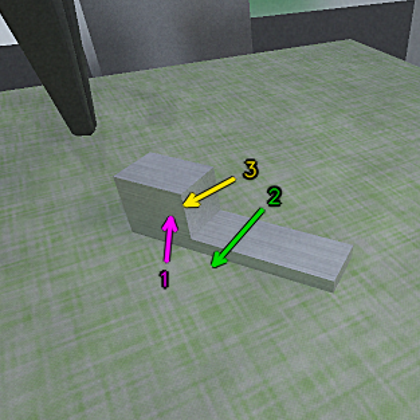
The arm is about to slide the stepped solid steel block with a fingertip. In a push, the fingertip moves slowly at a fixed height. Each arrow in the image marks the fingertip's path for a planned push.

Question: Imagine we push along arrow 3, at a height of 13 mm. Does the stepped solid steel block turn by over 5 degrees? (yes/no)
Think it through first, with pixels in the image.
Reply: The push goes from (233, 179) to (185, 204).
In the image, it goes mostly left.
The center of mass is at (201, 214). Projected to the push's height, it's at (202, 218).
The push's line passes above the center of mass.
Pushing left, above the center of mass, turns it counterclockwise.
Answer: yes
